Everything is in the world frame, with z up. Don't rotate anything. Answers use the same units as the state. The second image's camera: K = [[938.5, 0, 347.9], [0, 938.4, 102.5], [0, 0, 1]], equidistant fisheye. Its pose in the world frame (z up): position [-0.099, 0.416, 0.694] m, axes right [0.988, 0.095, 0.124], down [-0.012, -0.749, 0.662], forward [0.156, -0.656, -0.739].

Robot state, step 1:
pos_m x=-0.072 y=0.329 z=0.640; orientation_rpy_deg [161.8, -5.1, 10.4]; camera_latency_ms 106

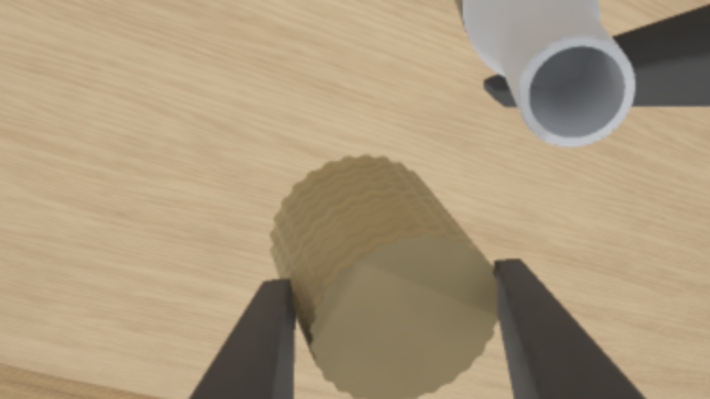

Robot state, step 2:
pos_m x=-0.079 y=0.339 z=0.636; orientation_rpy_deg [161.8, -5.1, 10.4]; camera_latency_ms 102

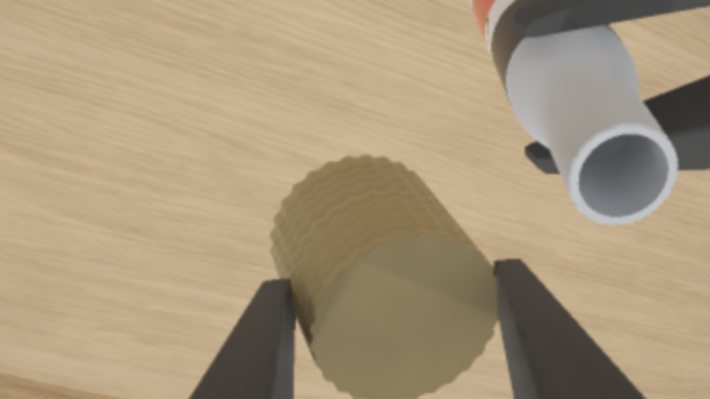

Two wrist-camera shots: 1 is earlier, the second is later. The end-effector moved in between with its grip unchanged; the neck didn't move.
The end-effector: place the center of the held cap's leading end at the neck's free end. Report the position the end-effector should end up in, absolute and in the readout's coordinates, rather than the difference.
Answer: x=-0.046 y=0.347 z=0.635
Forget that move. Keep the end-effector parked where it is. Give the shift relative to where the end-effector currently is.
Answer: x=0.000 y=0.000 z=0.000
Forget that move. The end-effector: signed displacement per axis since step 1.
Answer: x=-0.007 y=0.010 z=-0.004
